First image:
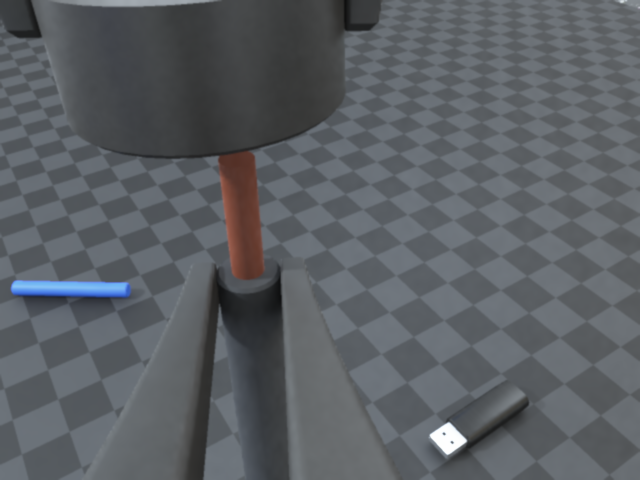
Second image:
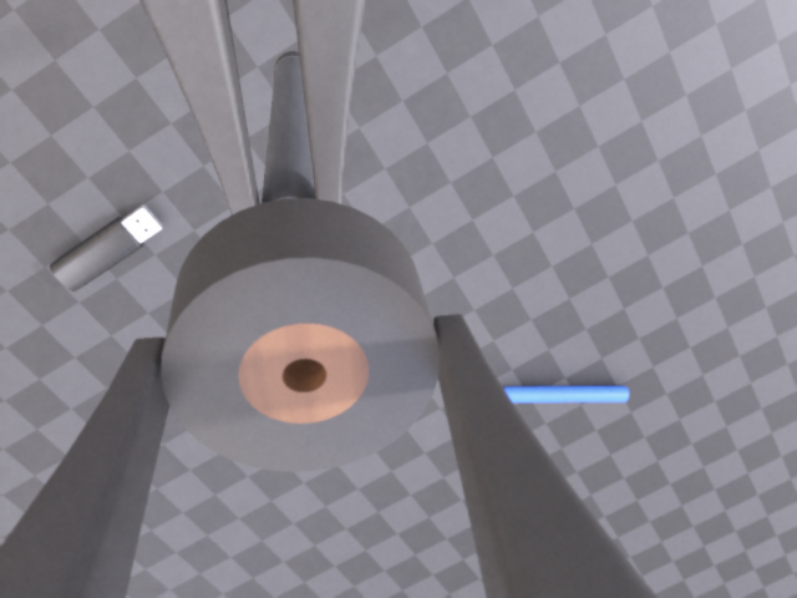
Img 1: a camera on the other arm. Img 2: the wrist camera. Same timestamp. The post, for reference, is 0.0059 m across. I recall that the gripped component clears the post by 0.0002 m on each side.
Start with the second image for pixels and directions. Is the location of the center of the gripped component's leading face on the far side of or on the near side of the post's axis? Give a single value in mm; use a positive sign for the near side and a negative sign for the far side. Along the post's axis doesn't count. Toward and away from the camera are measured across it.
3.0

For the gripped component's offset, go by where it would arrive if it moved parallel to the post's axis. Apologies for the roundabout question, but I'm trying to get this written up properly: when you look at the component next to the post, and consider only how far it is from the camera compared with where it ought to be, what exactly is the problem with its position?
It's too close to the camera

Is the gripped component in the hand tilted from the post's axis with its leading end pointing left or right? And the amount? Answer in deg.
Left, 2°

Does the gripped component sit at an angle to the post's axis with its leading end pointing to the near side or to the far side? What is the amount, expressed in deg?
Near side, 1°

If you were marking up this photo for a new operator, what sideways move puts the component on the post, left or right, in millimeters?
Left, 2.3 mm

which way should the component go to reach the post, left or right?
left
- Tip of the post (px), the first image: (236, 158)
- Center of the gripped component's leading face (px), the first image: (210, 100)
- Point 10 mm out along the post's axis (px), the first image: (230, 98)
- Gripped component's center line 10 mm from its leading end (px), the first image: (199, 29)
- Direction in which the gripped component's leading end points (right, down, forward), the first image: [0.04, 0.83, 0.56]
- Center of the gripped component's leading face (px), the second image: (300, 305)
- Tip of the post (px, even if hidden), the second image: (287, 284)
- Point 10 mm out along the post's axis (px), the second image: (286, 317)
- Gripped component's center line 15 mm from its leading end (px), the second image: (303, 364)
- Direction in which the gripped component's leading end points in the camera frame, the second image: [-0.14, -0.56, 0.81]
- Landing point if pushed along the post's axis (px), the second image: (300, 270)
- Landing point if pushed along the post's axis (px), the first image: (218, 167)
